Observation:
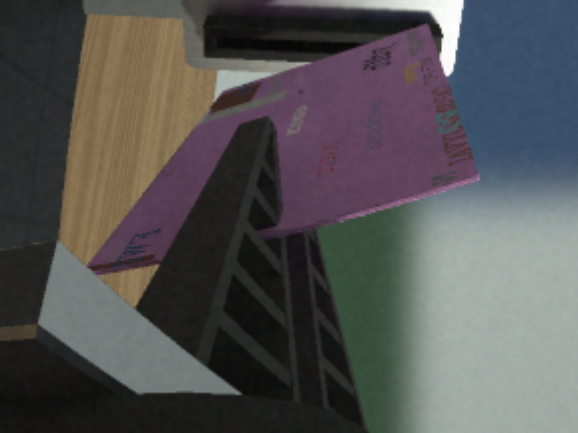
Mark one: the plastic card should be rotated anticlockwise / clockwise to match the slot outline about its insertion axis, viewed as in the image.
clockwise

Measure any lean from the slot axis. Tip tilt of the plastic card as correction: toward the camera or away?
As correction, the tip should be tilted 14° toward the camera.

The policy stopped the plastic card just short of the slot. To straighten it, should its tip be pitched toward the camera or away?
Its tip should be pitched toward the camera.

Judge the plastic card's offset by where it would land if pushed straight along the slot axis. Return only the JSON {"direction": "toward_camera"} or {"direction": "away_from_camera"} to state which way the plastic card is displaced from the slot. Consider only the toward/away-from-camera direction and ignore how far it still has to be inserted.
{"direction": "toward_camera"}

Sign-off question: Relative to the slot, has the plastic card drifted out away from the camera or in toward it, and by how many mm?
In toward the camera, 1.6 mm

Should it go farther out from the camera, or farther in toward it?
Farther out from the camera, 1.6 mm.

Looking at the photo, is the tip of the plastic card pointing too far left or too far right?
It's pointing too far right.

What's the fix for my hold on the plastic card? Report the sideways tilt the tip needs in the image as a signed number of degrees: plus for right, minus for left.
-5°
